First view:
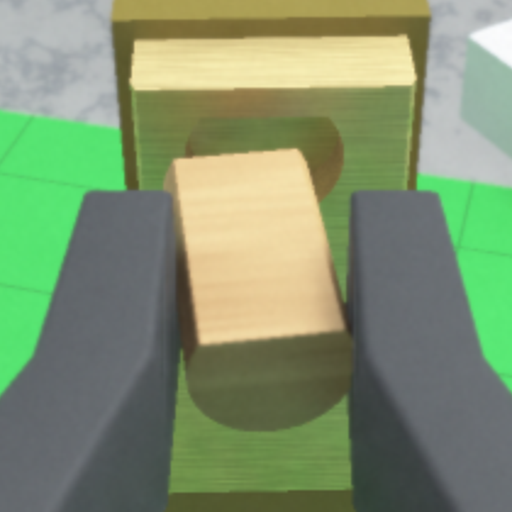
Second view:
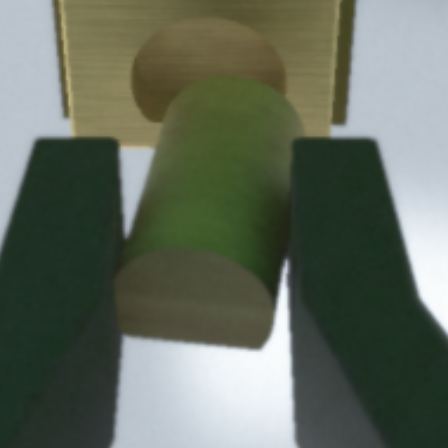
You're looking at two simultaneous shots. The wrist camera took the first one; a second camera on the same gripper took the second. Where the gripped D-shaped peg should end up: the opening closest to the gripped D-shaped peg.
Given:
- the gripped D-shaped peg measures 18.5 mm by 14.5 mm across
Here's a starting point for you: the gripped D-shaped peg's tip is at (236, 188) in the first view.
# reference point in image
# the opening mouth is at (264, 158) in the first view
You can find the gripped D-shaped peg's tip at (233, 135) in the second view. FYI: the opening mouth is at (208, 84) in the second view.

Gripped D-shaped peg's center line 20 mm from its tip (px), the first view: (257, 294)
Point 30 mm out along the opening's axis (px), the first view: (270, 314)
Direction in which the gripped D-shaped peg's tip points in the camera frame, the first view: [-0.13, -0.63, 0.76]
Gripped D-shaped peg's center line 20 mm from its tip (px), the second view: (209, 236)
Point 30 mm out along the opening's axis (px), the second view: (196, 233)
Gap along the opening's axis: 8.7 mm
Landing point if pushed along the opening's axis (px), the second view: (235, 96)
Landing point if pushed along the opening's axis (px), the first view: (236, 147)
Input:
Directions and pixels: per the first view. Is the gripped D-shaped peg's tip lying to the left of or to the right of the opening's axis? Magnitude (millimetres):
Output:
3.7 mm left
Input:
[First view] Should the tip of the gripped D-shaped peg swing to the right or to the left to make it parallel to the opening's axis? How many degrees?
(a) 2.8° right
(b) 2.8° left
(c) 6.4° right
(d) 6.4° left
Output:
c
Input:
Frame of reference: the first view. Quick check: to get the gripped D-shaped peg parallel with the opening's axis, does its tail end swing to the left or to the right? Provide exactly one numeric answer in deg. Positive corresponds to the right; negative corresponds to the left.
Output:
-6.4
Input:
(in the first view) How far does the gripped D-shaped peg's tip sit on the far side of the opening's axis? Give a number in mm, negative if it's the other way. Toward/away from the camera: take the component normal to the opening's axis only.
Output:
-1.9
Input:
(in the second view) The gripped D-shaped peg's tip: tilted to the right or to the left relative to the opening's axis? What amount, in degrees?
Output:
6.4° right
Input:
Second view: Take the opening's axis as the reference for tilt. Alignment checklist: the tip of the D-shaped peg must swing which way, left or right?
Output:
left
